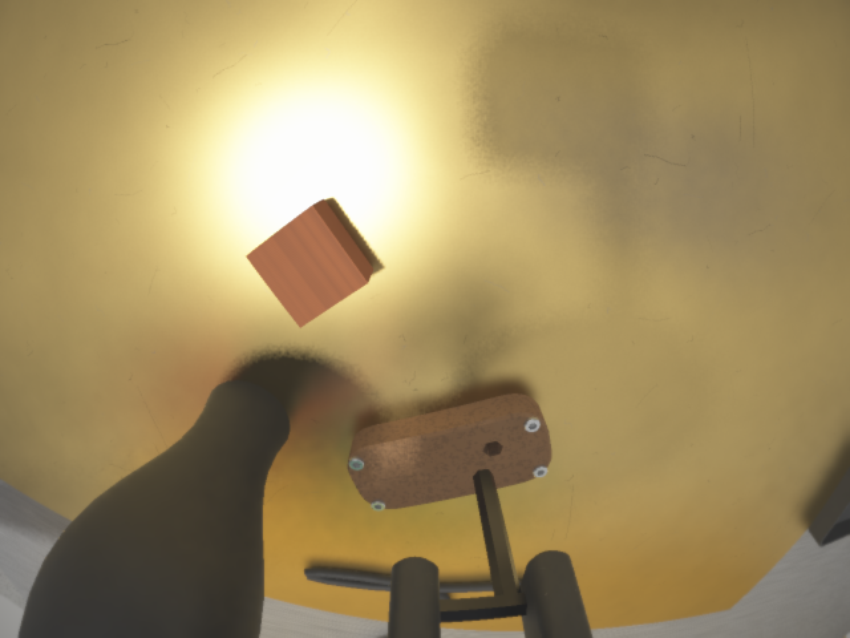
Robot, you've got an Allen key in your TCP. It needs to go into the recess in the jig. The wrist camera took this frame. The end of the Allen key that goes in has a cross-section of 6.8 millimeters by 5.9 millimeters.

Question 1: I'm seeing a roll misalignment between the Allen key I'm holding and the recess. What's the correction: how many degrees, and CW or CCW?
16° CCW
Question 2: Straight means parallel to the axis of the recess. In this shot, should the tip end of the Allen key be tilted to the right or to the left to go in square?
It should be tilted to the right.
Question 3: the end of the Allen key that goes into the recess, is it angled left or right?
left
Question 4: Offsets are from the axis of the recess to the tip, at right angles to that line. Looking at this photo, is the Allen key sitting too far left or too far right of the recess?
It's sitting too far left.
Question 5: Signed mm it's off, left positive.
4.9 mm
